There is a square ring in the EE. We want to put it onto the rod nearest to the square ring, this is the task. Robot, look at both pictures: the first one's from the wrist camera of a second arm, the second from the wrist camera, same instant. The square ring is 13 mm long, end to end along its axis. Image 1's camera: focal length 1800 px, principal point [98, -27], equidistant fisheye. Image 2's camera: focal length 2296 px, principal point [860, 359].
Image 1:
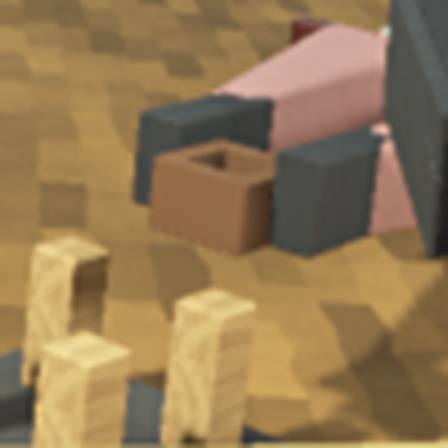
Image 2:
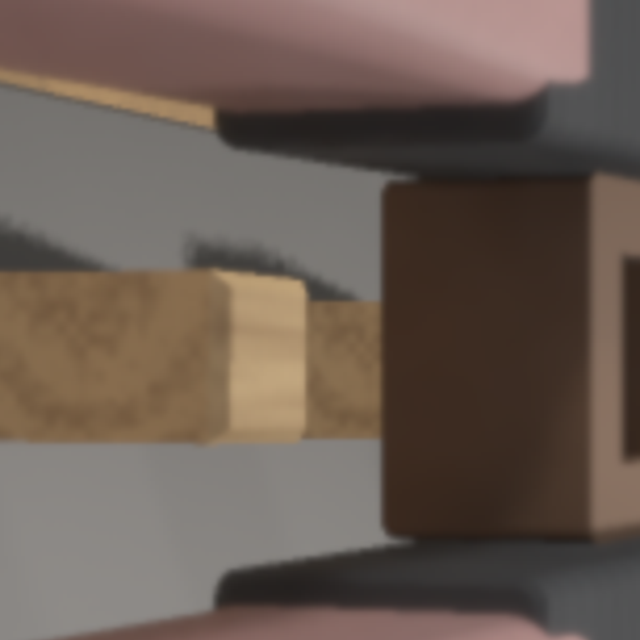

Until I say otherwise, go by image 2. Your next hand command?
It's lined up and straight, so slide it straight on.
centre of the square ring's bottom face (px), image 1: [225, 231]
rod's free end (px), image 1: [216, 300]
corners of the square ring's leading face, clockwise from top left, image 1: [145, 227], [212, 206], [303, 234], [238, 258]
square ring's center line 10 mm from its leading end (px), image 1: [230, 179]
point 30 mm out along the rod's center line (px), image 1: [234, 144]
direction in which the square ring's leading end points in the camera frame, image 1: [-0.09, 0.98, 0.18]
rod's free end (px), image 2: [269, 359]
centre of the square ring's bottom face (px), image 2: [461, 359]
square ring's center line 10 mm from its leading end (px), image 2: [610, 359]
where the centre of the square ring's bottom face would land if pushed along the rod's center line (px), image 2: [268, 359]
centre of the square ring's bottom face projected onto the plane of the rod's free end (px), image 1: [217, 300]
